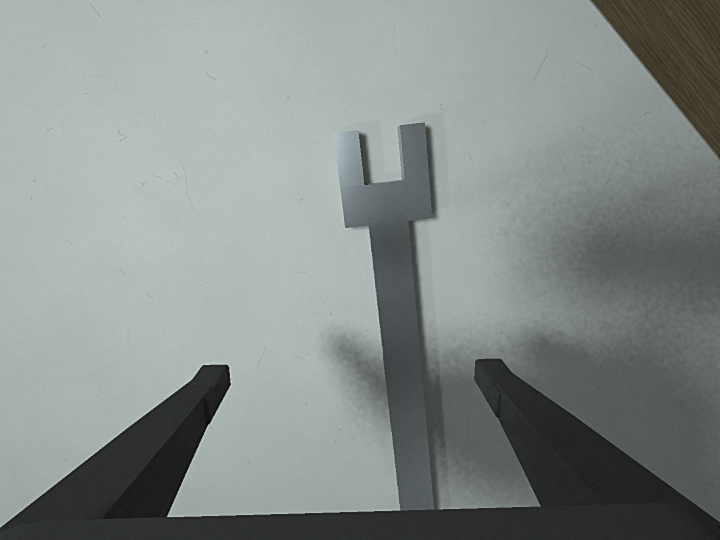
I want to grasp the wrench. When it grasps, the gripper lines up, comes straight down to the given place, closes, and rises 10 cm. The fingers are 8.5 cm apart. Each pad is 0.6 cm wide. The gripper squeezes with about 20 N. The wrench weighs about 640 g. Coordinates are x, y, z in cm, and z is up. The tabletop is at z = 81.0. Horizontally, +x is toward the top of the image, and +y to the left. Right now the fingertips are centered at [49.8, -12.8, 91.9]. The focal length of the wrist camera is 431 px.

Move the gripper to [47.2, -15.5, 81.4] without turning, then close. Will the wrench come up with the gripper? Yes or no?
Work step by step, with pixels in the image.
Open fingertips: [325, 331] and [466, 328]
Their height above the table: 0.4 cm
Way in: clear.
The fingers overlap it by 0.9 cm from their tips.
Width at the pads: 2.1 cm
Once gripped, the pads press on it about 5° from head-on.
Weight: about 640 g
Center of mass: [398, 334], 0.2 cm horizontally from the middle of where it's gripped
The pads can hold that.
Answer: Yes
